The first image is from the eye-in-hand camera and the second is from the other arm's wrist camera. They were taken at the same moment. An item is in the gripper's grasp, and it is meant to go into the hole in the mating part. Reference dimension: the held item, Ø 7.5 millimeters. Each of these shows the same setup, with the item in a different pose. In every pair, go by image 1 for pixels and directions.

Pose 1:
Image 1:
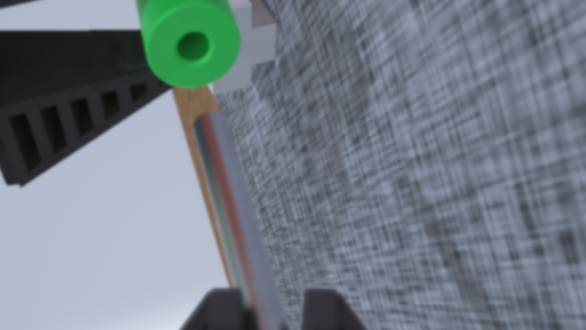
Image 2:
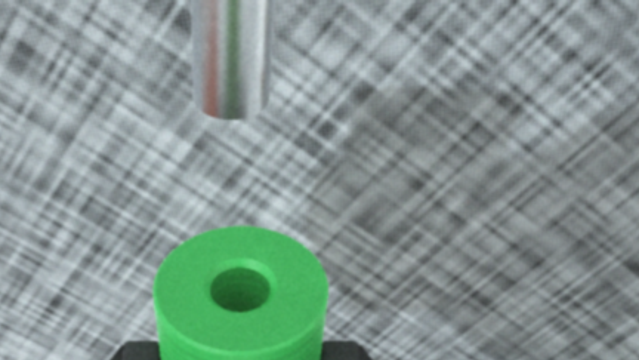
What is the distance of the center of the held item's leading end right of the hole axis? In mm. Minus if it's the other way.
-1.0
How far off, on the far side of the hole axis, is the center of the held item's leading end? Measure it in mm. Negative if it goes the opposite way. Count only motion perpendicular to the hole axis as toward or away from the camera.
-1.0
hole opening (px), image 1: [194, 48]

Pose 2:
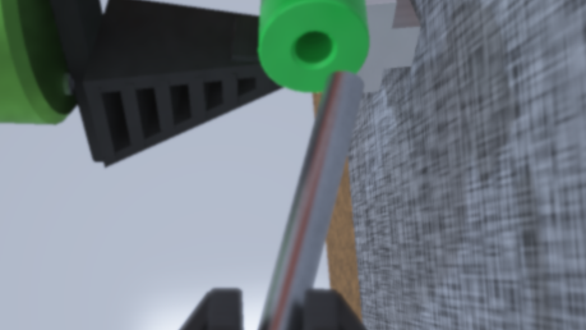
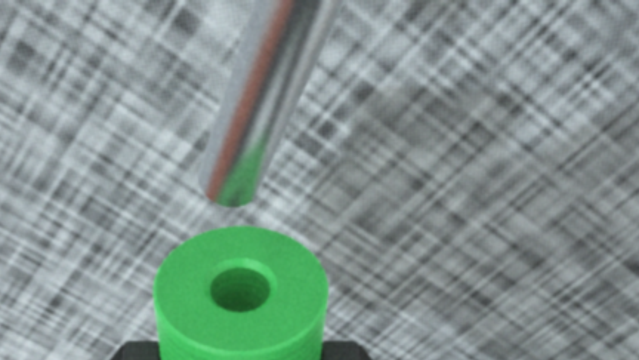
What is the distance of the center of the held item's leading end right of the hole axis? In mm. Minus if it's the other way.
5.7
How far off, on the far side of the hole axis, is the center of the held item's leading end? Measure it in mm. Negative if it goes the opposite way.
-0.7
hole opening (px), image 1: [313, 50]
